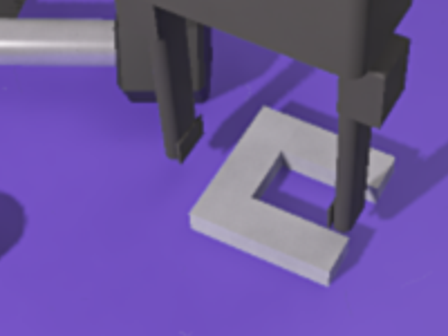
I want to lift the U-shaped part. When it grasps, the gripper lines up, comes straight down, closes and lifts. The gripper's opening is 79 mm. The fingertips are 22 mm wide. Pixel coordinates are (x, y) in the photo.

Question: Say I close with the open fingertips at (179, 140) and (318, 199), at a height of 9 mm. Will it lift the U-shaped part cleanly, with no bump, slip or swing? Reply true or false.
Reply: true
